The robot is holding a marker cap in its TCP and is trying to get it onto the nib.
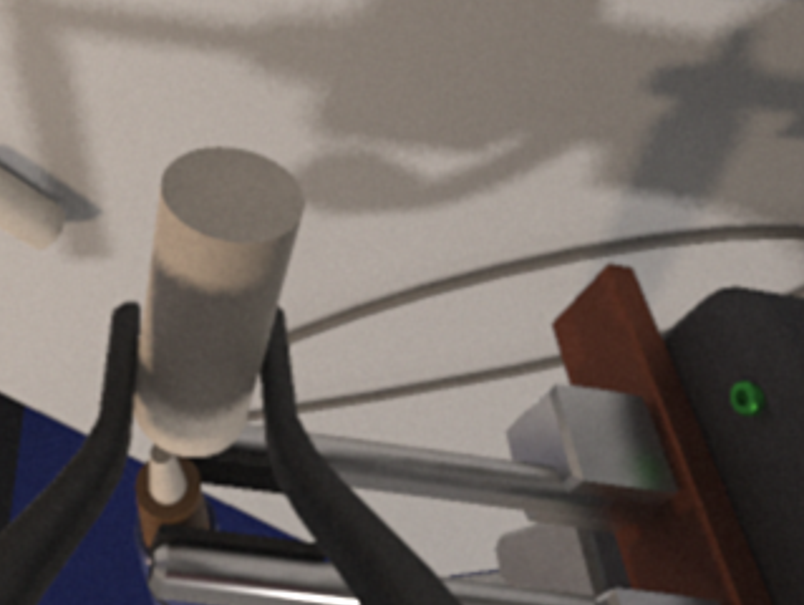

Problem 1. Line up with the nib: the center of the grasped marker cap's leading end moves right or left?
Left
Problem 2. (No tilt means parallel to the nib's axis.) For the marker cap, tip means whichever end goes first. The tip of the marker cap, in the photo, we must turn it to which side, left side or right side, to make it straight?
right
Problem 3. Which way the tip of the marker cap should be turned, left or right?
It should be turned to the right.
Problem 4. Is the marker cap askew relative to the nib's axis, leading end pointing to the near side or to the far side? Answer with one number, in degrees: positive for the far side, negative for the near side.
-6
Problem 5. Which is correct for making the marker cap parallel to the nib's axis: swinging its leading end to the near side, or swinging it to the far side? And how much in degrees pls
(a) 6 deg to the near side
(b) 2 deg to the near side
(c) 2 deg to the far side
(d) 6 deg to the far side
d
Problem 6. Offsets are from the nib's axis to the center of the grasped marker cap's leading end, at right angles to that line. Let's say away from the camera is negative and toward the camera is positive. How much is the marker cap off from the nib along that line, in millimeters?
-2.2 mm
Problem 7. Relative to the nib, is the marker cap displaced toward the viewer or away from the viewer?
Away from the viewer
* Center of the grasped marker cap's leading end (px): (189, 404)
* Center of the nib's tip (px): (161, 452)
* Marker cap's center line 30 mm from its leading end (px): (224, 232)
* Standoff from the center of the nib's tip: 6.9 mm
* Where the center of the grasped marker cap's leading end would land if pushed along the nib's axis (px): (193, 429)
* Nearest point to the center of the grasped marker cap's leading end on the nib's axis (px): (156, 428)
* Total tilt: 13 deg
